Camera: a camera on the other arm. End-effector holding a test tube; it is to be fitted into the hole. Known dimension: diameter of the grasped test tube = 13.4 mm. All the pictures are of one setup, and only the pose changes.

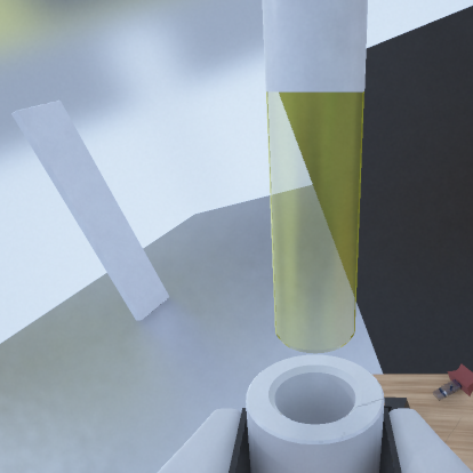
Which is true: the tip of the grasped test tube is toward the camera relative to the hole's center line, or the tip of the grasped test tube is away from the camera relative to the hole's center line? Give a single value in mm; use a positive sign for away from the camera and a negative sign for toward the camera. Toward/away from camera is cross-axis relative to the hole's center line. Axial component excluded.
0

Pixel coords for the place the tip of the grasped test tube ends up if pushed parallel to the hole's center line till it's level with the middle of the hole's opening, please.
[315, 391]

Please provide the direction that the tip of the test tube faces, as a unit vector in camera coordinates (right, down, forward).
[0.00, 0.93, 0.37]

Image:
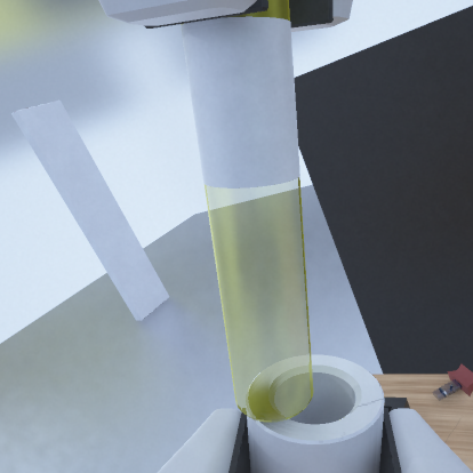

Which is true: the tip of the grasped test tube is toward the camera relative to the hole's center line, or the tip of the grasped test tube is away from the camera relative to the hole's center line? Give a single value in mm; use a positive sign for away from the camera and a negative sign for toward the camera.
-2

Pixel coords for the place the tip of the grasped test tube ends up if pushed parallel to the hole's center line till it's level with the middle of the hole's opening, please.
[275, 401]

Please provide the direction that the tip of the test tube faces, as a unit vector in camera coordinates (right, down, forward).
[0.05, 0.93, 0.38]

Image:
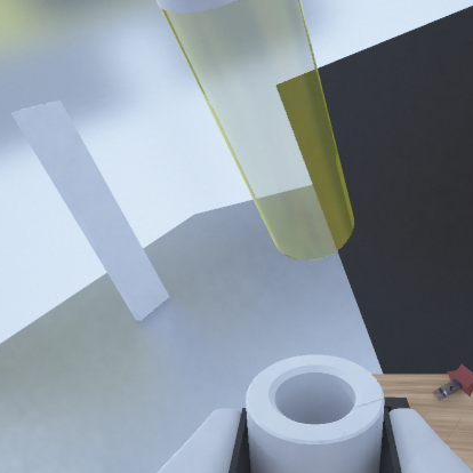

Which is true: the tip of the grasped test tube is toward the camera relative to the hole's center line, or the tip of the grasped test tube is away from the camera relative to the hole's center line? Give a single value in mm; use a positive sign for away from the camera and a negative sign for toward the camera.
+4

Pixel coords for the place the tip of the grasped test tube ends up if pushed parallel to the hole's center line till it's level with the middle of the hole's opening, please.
[314, 378]

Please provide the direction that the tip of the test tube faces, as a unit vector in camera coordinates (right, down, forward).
[0.23, 0.58, 0.78]

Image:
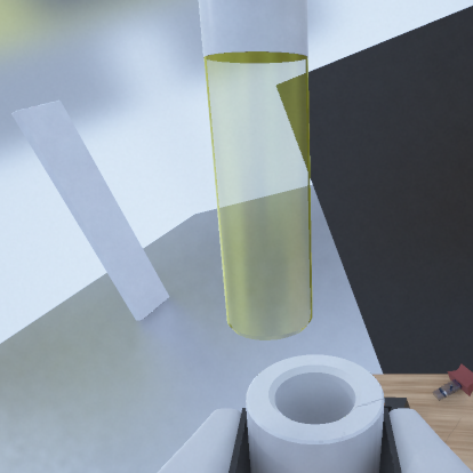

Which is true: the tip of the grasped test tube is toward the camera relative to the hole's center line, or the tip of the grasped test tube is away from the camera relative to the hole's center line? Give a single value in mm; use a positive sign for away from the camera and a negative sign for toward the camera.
-3

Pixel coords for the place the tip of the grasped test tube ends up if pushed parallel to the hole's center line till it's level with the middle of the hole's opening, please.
[273, 404]

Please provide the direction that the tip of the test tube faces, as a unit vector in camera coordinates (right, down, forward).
[0.01, 0.94, 0.33]

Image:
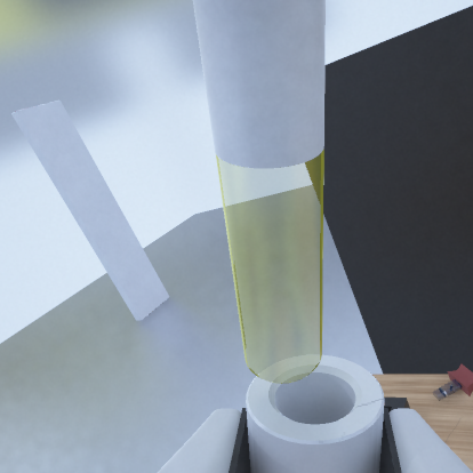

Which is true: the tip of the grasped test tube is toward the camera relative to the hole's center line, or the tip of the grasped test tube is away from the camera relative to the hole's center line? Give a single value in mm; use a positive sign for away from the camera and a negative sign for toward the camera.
+1

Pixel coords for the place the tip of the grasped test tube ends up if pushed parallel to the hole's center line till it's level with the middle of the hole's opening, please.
[284, 388]

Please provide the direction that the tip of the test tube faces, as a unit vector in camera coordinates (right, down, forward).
[0.00, 0.80, 0.59]

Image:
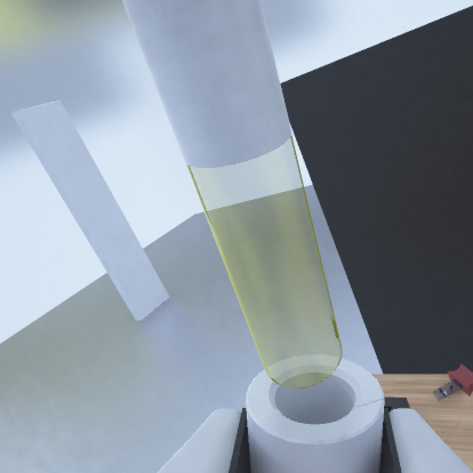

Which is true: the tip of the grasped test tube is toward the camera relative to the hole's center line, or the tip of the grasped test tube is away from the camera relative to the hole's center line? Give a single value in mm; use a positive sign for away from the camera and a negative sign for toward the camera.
-1

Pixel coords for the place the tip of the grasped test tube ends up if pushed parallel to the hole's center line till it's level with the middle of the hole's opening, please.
[304, 396]

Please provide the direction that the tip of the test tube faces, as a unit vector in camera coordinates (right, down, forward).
[0.20, 0.81, 0.55]

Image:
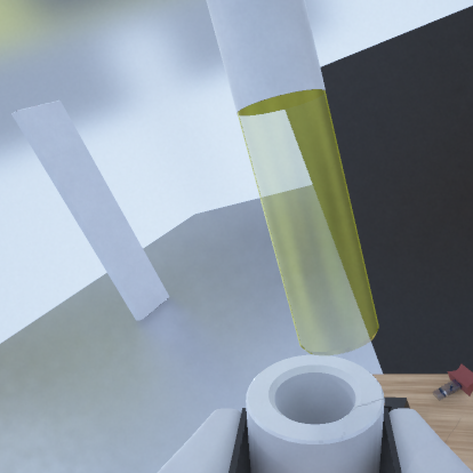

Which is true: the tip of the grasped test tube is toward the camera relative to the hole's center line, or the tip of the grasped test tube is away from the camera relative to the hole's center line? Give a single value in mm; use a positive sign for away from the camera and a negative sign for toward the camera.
-2

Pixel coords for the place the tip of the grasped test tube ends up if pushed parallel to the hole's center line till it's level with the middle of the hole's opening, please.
[338, 397]

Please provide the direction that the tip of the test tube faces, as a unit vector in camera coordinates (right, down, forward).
[0.24, 0.95, 0.20]

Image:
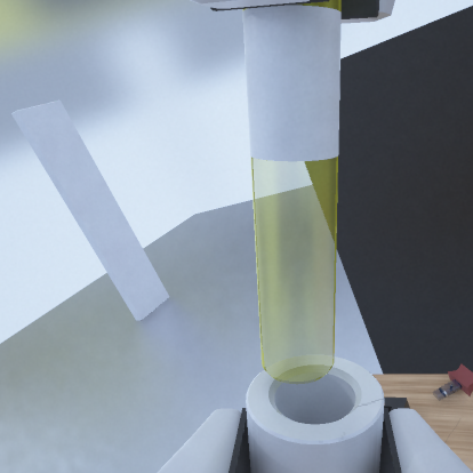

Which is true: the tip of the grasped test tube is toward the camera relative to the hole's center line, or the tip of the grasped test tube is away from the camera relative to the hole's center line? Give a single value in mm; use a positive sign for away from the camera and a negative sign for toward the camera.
+4

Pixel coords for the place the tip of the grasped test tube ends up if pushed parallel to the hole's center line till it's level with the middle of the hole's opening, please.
[298, 376]

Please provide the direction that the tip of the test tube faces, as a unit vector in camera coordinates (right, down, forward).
[0.00, 0.93, 0.37]
